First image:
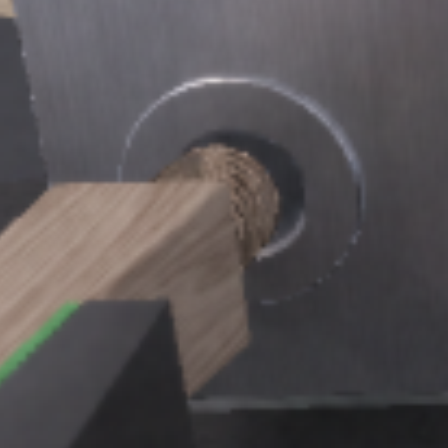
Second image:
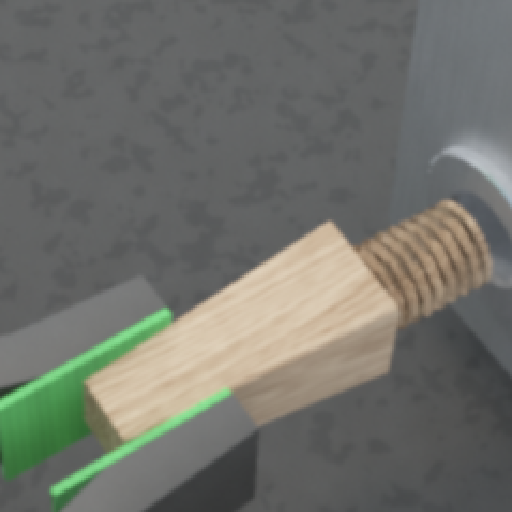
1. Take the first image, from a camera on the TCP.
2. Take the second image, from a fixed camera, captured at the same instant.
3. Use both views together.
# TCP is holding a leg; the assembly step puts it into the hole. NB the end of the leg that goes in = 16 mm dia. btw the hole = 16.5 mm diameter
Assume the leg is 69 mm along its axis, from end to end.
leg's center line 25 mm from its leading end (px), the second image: (341, 306)
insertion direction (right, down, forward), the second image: [0.83, -0.44, 0.34]
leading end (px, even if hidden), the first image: (223, 201)
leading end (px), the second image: (465, 241)
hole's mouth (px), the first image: (240, 194)
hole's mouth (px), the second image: (483, 238)
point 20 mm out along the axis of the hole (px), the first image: (183, 256)
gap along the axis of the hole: 3.1 mm
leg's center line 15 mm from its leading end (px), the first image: (175, 245)
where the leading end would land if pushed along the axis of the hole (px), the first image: (231, 193)
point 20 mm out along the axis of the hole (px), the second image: (387, 294)
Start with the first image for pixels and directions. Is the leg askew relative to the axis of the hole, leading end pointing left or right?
right
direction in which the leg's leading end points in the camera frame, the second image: [0.85, -0.41, 0.34]
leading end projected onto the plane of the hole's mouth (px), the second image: (479, 233)
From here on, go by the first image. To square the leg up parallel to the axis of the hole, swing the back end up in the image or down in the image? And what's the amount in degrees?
1° down
